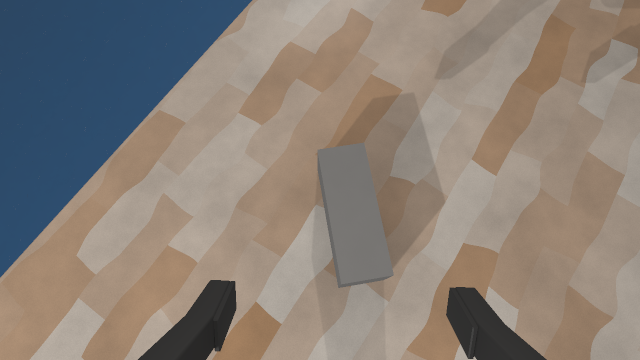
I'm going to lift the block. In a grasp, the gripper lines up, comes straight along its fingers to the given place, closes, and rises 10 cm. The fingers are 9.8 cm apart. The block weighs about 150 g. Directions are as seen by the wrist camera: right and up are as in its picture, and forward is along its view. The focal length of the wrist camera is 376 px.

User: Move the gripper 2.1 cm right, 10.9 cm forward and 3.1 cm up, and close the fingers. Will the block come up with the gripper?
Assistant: Yes
